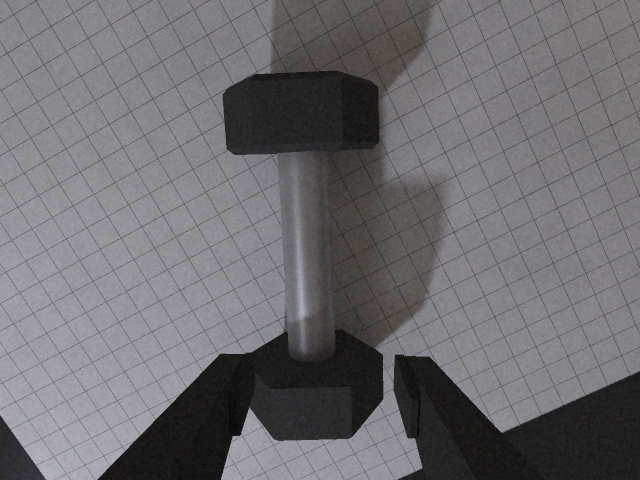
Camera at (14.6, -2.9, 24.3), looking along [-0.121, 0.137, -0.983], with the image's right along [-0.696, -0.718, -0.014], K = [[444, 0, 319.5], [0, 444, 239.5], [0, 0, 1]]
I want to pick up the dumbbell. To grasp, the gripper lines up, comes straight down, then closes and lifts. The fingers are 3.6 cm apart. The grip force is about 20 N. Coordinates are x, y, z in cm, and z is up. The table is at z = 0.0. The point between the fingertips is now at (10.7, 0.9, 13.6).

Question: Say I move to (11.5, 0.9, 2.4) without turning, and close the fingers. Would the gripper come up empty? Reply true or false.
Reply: false
